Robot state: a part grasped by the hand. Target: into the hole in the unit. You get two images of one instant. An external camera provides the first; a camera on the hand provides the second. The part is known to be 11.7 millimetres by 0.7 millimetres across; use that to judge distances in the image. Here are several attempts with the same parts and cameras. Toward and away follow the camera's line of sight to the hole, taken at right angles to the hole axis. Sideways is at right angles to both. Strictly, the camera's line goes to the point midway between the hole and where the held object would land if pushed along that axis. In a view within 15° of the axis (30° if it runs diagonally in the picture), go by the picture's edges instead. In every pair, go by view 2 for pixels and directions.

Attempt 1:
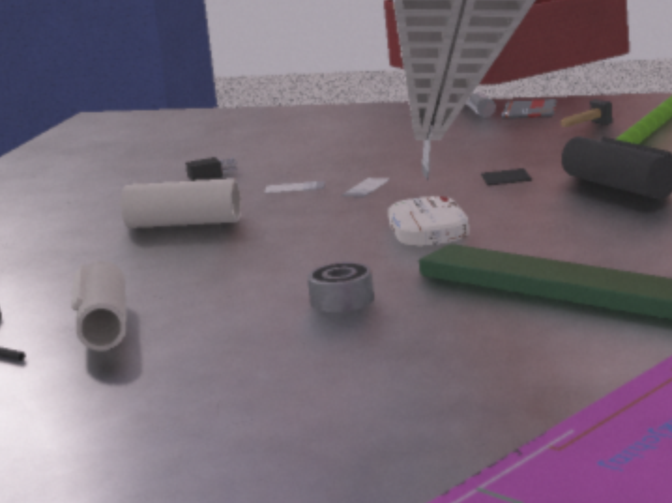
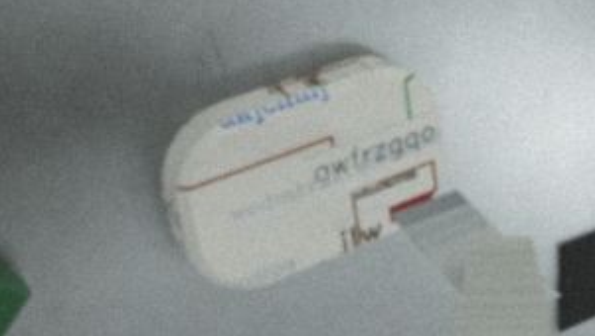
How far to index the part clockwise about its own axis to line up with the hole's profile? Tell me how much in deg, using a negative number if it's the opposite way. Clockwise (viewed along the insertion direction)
1

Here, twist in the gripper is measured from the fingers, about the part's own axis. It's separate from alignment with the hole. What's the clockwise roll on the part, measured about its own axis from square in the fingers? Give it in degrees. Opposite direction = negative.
0

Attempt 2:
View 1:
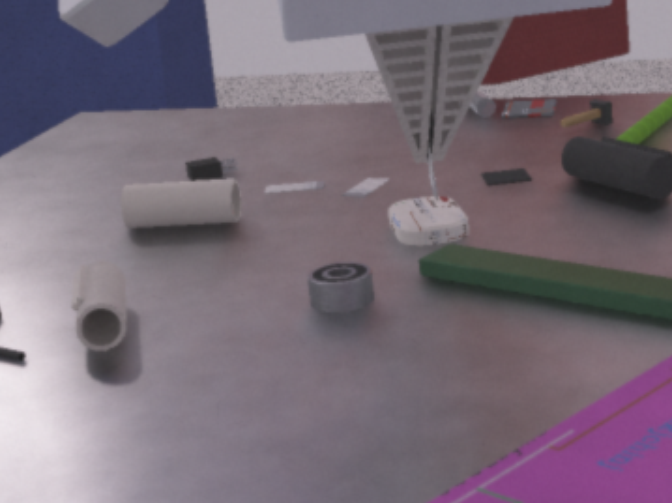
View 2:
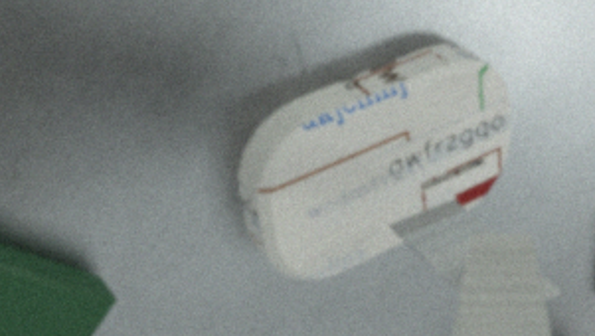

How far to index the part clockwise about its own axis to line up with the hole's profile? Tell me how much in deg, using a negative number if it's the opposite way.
-1

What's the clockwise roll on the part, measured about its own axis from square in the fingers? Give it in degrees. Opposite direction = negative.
0

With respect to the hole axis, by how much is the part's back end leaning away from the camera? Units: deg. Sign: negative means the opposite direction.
-5
